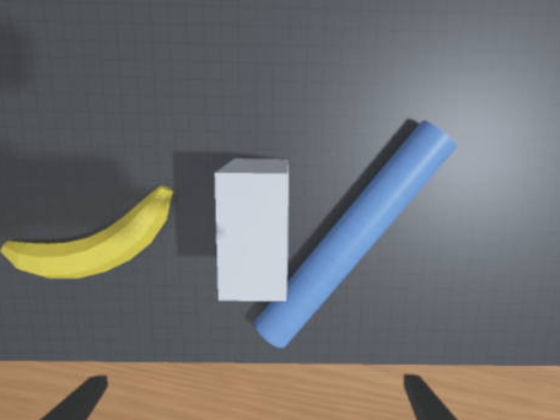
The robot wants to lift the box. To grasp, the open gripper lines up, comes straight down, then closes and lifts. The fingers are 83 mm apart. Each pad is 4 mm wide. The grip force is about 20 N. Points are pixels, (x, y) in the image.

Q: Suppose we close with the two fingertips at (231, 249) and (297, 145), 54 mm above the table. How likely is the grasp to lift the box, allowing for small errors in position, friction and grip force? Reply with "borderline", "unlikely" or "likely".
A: unlikely
